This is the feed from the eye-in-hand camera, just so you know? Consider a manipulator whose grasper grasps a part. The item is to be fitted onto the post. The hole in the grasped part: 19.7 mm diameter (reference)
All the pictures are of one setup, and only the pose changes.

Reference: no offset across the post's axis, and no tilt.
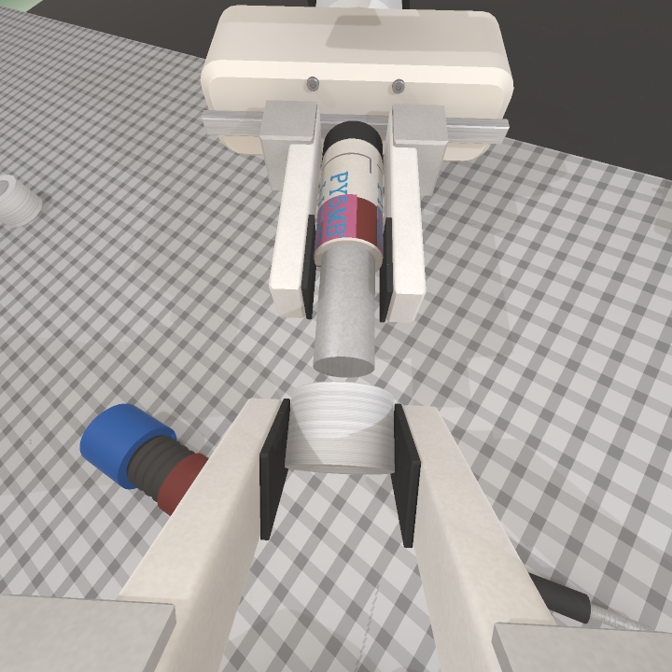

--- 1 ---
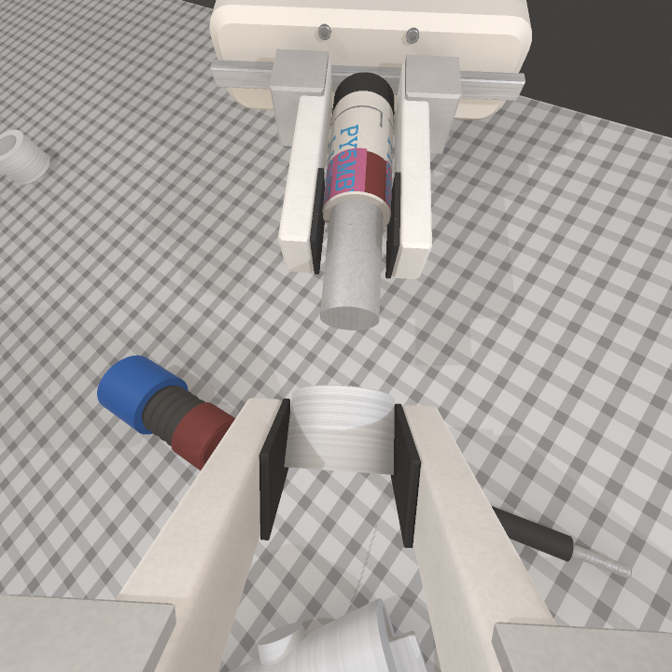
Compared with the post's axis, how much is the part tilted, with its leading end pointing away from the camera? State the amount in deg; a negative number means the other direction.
0
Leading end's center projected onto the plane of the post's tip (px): [348, 319]
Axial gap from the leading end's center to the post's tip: 24.9 mm

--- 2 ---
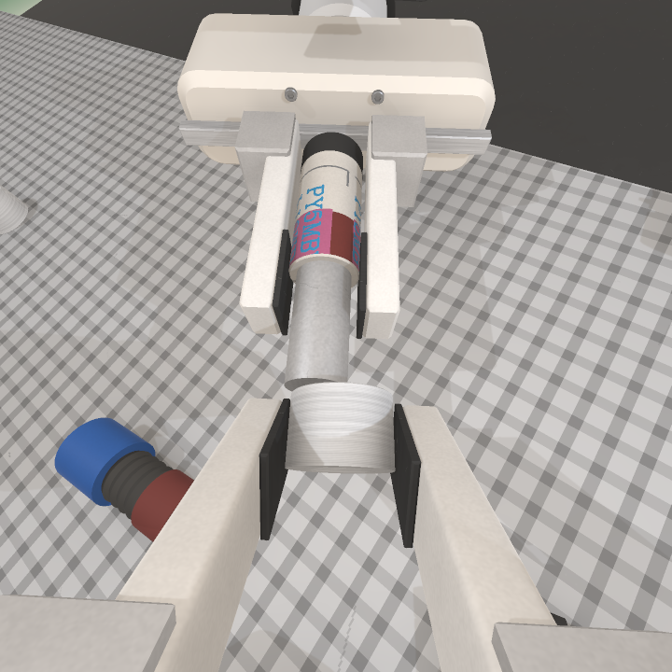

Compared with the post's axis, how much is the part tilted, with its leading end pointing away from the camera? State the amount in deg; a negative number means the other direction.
-1
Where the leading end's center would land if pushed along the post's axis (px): [342, 388]
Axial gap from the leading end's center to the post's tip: 2.3 mm

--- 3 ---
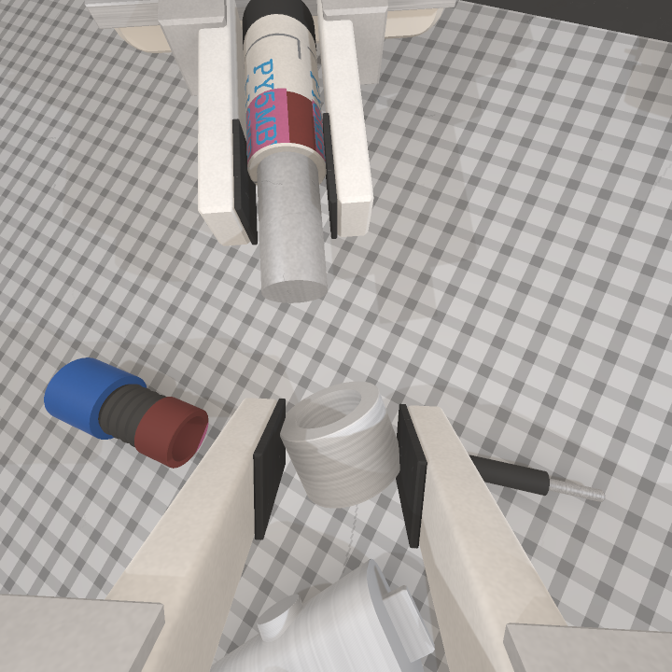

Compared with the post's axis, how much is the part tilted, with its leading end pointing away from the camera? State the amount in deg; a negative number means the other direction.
-26
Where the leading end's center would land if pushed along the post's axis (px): [319, 294]
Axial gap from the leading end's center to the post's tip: 33.4 mm

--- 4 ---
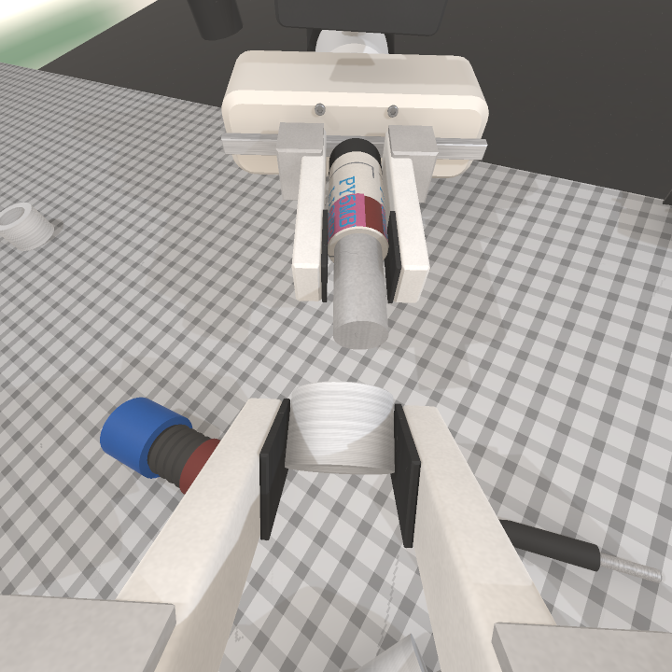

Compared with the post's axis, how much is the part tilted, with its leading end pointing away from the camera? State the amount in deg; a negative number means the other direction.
-6
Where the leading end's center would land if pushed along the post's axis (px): [342, 329]
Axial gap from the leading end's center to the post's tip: 23.7 mm

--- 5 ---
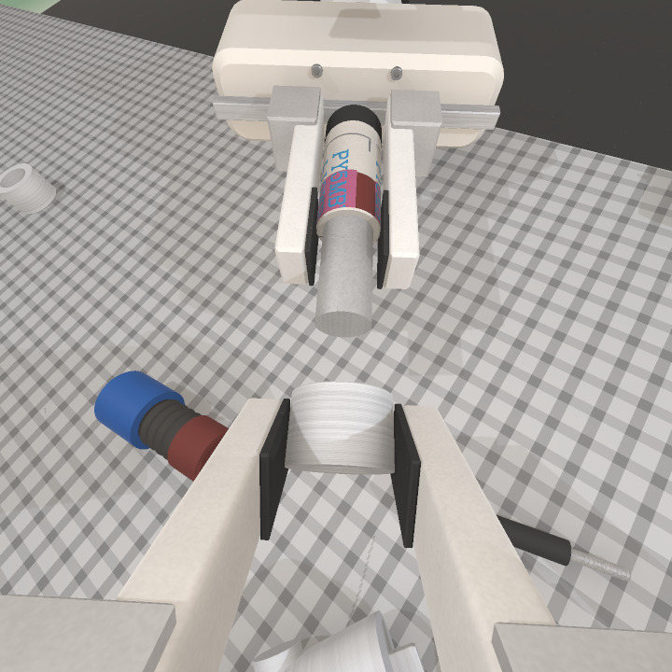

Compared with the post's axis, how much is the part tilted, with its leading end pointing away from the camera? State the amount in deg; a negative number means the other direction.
-1
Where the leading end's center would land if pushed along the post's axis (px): [346, 321]
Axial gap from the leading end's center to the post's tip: 25.1 mm

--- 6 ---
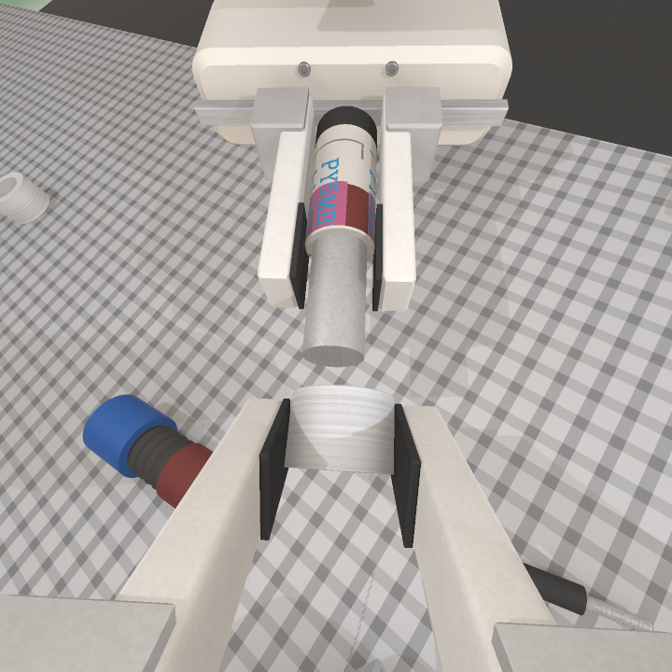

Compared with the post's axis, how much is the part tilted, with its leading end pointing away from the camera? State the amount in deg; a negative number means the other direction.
-3
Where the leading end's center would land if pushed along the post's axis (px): [345, 359]
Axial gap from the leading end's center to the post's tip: 11.7 mm

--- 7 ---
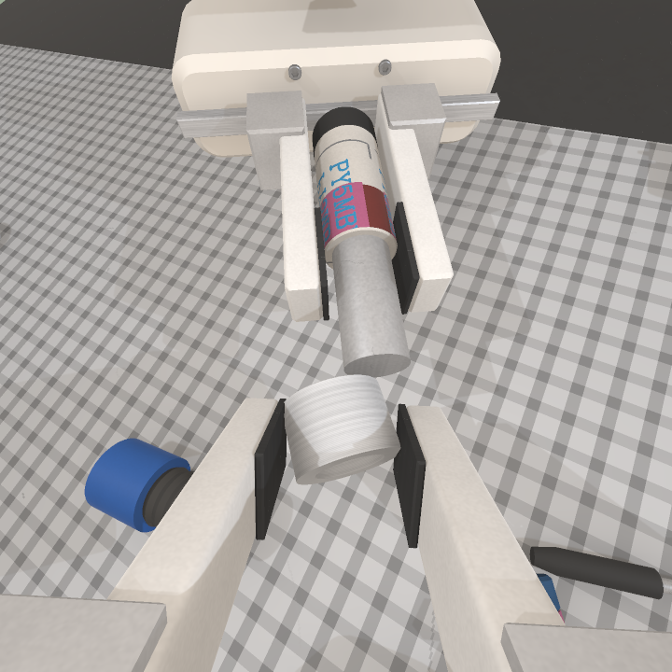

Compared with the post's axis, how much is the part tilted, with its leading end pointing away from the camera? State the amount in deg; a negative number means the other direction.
4
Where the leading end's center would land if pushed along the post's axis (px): [329, 381]
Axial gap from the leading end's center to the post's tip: 5.1 mm
